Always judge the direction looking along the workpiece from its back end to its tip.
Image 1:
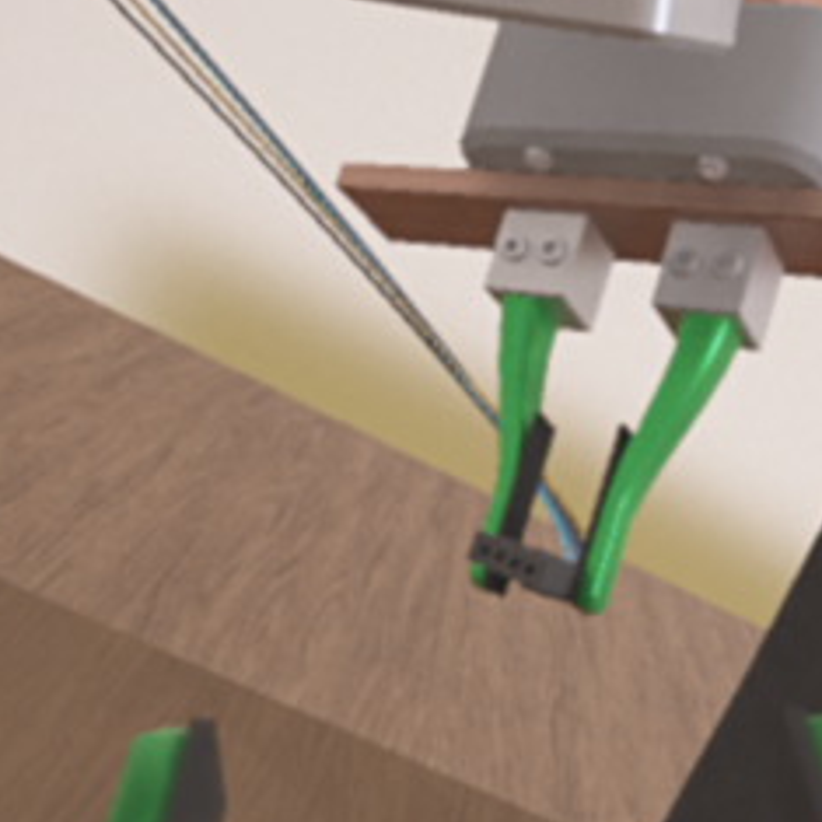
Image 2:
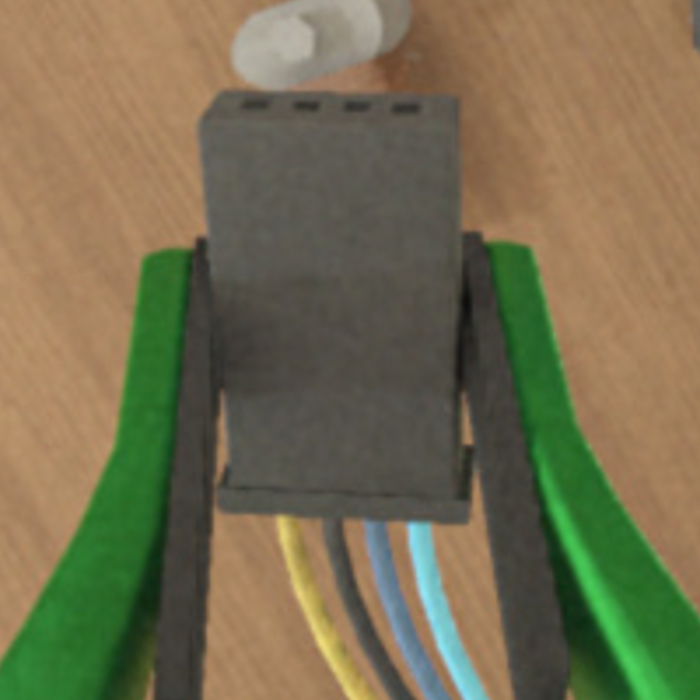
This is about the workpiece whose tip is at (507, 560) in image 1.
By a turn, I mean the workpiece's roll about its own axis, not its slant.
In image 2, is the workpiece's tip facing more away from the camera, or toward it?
Toward
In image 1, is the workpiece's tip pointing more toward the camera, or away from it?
Toward
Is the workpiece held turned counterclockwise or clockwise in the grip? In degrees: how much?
11 deg counterclockwise
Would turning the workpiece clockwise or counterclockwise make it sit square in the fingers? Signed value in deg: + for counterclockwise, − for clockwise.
-11
